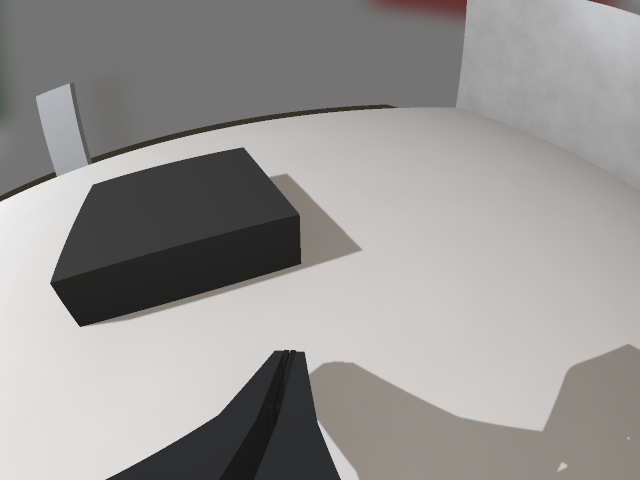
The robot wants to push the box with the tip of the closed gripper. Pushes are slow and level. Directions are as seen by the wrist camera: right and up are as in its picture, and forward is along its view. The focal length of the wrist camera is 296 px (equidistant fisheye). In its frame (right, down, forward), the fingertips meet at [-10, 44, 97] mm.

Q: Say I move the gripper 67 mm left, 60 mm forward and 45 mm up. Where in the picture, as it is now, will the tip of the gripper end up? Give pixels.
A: [184, 239]

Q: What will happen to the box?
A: It slides along with almost no turn.
